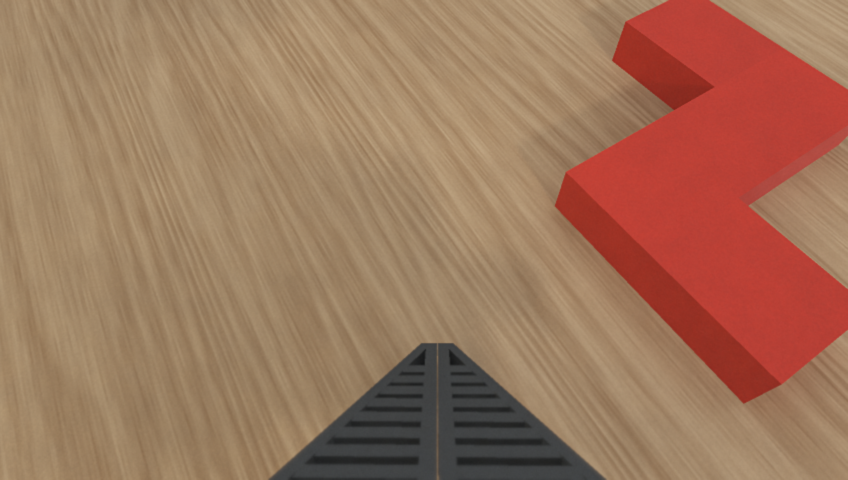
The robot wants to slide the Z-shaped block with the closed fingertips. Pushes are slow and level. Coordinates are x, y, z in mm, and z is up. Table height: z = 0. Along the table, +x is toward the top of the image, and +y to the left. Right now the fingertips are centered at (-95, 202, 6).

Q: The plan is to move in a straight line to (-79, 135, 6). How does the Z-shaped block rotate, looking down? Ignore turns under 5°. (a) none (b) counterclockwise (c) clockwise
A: b
